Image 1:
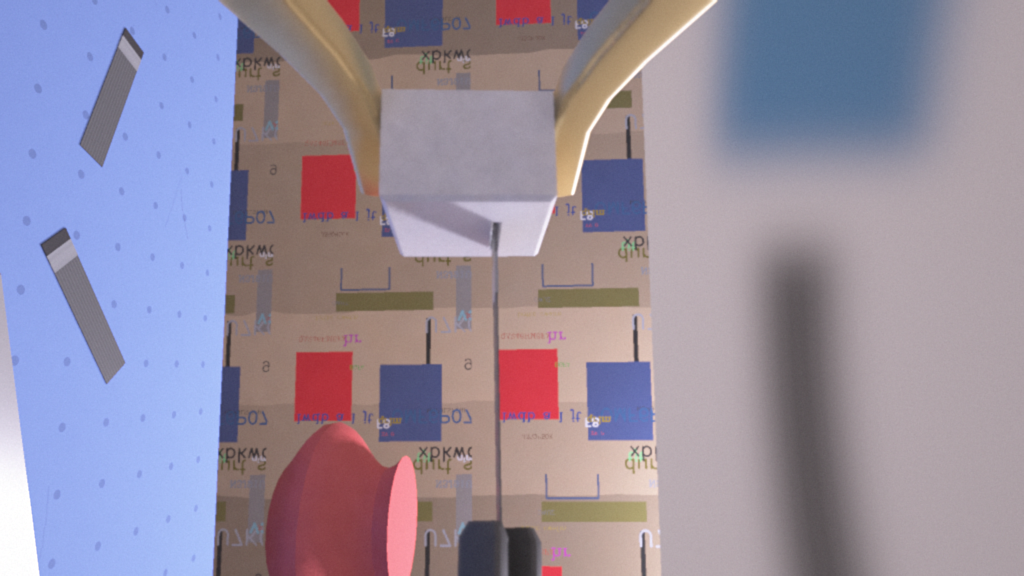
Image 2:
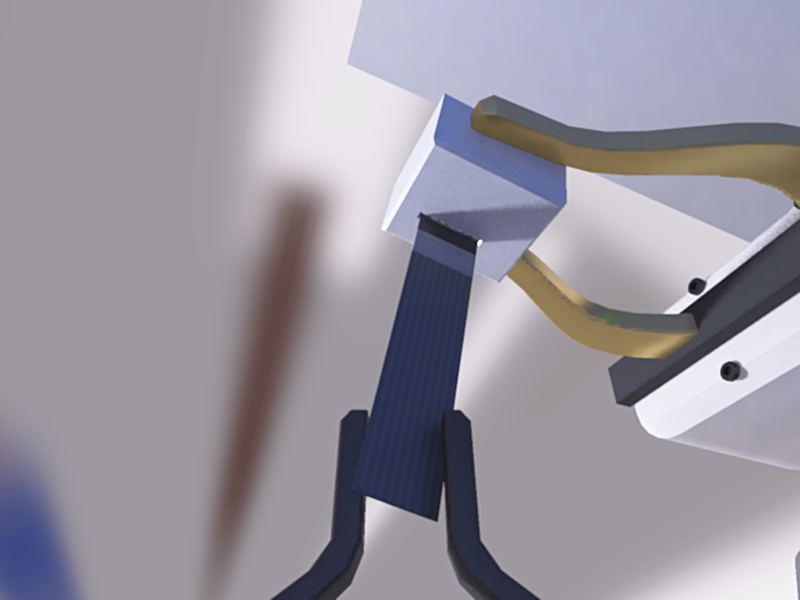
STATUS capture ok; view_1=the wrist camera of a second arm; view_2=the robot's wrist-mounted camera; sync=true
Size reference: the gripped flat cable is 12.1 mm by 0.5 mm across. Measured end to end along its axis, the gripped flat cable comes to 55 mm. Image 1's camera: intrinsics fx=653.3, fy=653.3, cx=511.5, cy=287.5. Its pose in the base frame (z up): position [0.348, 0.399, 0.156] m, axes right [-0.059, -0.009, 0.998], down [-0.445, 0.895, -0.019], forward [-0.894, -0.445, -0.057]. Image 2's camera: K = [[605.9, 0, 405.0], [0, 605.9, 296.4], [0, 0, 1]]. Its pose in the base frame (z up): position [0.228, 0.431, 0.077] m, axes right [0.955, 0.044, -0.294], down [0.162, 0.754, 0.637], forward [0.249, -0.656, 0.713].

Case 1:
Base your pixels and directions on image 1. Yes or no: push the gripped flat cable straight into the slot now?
Yes. It's lined up and straight, so push it straight in.
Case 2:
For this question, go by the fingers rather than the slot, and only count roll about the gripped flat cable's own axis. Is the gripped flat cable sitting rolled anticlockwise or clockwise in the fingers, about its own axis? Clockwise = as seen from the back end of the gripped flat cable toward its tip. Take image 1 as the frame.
clockwise
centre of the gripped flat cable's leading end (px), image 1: (494, 237)
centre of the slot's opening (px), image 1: (494, 236)
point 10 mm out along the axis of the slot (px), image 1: (496, 300)
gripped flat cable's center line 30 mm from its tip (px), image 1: (497, 437)
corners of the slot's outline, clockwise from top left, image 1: (493, 222), (499, 222), (496, 248), (490, 248)
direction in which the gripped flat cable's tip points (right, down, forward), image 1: [-0.02, -0.97, 0.24]
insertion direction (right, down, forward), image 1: [-0.02, -0.97, 0.24]
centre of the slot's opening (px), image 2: (449, 229)
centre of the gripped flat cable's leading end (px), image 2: (449, 229)
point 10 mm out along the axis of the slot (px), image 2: (442, 265)
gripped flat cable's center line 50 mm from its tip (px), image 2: (402, 469)
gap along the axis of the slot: 0.2 mm
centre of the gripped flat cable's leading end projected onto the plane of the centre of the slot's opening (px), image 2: (449, 228)
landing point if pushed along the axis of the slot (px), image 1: (494, 236)
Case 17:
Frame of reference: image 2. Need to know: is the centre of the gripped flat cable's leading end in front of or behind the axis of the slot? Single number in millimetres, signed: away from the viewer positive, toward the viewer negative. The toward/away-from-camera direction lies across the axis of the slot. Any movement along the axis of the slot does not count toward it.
-0.1
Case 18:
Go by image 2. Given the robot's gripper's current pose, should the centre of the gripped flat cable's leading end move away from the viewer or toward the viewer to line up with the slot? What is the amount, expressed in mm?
away, 0.1 mm
